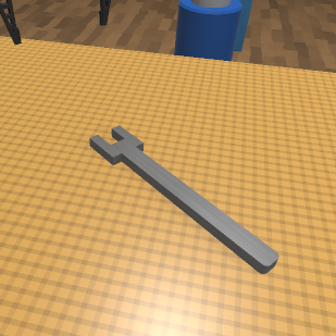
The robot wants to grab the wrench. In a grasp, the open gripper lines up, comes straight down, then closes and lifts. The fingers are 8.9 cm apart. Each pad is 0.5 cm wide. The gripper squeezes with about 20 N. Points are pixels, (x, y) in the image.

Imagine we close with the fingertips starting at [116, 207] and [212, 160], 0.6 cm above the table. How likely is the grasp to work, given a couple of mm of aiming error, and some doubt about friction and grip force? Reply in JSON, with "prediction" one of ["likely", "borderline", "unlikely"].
{"prediction": "borderline"}
